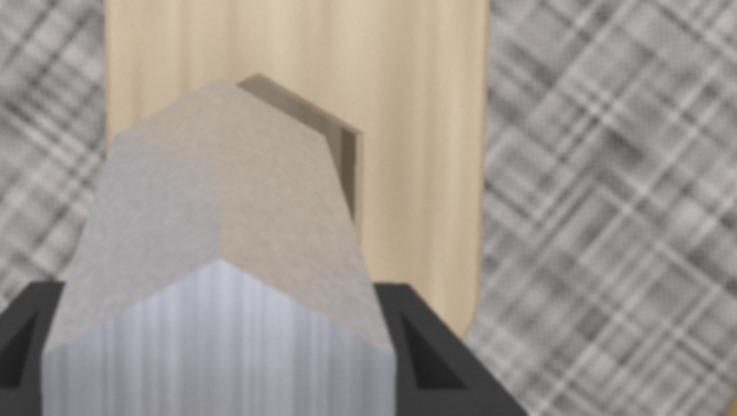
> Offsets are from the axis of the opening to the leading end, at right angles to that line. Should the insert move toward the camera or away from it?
away
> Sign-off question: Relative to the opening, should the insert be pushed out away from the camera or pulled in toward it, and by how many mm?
Out away from the camera, 3.2 mm
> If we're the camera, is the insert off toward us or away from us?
toward us
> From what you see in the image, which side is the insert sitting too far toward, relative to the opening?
The left
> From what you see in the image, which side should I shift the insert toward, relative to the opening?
The right
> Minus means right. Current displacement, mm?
5.3 mm
